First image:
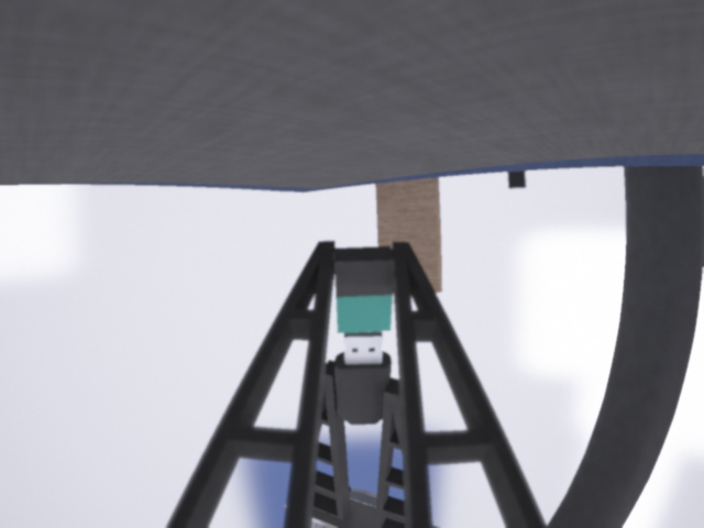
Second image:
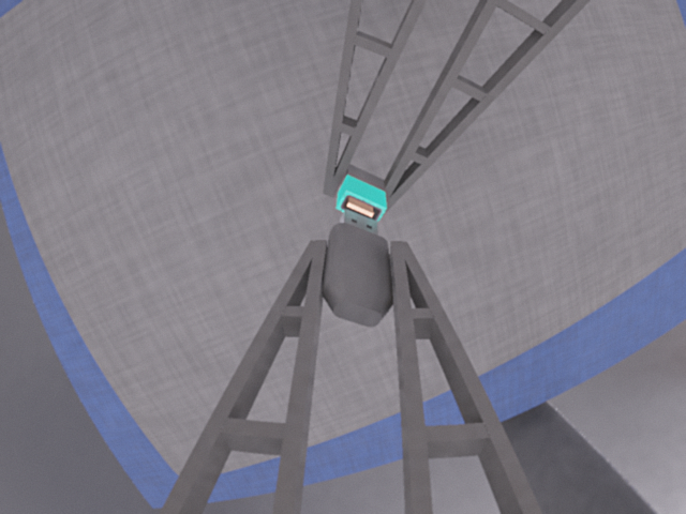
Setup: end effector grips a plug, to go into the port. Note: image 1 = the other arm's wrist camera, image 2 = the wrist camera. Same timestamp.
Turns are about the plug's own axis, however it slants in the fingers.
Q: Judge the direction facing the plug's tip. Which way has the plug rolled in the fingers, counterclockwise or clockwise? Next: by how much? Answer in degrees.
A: 24 degrees counterclockwise
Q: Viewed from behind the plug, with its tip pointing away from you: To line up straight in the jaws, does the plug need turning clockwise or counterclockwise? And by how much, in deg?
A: 24 degrees counterclockwise
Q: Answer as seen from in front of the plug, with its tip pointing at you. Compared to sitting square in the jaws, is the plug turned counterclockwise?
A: Yes
